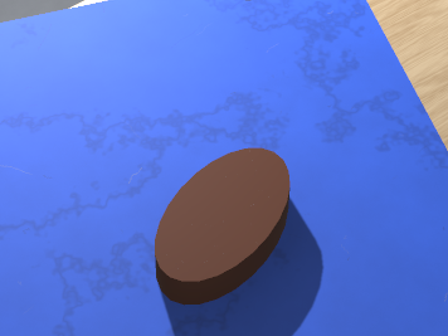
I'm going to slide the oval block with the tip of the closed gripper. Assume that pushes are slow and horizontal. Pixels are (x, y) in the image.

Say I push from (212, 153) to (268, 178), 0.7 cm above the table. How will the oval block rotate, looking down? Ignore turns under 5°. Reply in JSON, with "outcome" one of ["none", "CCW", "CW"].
{"outcome": "CW"}
